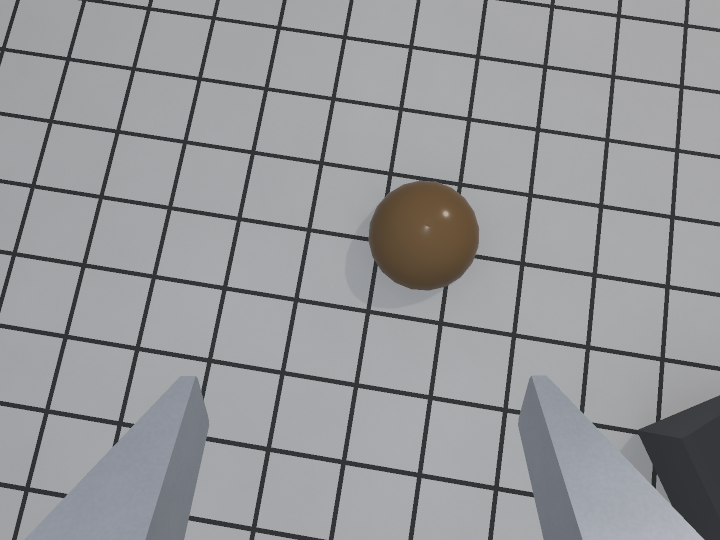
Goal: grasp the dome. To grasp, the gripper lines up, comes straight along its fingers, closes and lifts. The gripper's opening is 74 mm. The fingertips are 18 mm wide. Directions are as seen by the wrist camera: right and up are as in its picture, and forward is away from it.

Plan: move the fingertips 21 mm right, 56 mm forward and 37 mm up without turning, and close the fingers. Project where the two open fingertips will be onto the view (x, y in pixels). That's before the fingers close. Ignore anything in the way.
(312, 249) and (539, 249)

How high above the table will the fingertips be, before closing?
15 mm

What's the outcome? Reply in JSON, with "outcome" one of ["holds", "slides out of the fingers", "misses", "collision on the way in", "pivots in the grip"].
{"outcome": "slides out of the fingers"}

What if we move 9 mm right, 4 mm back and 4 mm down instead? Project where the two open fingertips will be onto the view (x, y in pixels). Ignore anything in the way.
(237, 421) and (568, 421)
